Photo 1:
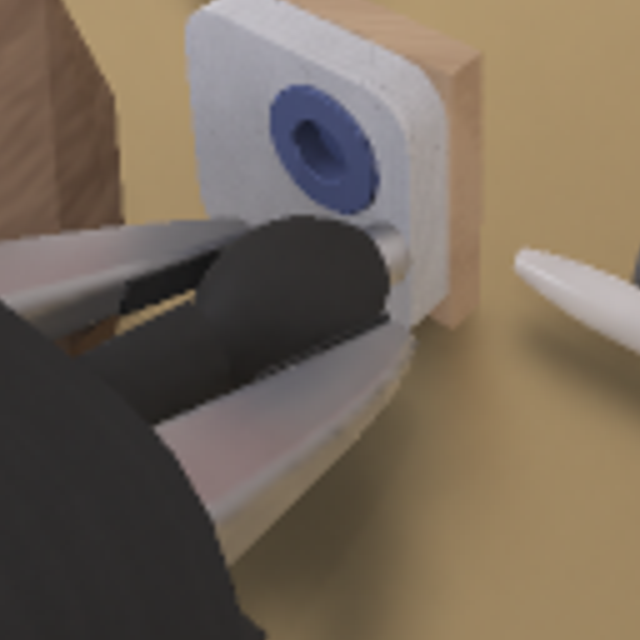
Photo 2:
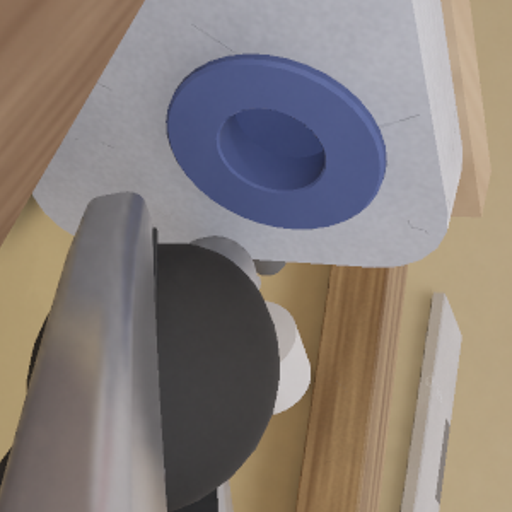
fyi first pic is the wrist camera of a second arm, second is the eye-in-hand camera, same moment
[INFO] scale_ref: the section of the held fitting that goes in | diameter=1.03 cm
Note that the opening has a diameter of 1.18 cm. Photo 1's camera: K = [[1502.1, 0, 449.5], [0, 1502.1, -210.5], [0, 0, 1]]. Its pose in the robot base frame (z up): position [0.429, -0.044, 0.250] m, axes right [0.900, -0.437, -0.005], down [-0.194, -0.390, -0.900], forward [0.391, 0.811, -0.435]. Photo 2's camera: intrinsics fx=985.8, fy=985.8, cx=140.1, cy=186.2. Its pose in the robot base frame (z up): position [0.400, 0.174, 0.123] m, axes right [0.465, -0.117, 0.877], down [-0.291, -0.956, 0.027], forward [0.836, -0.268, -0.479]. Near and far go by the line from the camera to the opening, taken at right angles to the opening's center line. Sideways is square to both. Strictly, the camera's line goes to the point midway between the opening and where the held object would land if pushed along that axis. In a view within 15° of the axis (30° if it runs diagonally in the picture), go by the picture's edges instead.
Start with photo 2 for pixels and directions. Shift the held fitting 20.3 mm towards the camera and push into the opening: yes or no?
No. Swing the held fitting's rear end 5.8° right and 12.3° away from the camera, pivoting on its leading end. Then make that move, and push it straight in.
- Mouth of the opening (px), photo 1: [319, 152]
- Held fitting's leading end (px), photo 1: [396, 247]
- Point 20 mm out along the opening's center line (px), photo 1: [234, 217]
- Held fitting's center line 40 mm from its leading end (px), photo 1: [181, 361]
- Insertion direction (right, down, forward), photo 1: [0.62, -0.35, 0.71]
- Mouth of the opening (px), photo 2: [270, 152]
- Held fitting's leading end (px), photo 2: [222, 264]
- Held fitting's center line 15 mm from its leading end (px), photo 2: [176, 339]
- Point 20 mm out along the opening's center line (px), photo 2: [210, 291]
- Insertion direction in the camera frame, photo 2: [0.37, -0.68, 0.63]
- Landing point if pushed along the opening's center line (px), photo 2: [225, 258]
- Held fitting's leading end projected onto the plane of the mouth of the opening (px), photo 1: [400, 243]
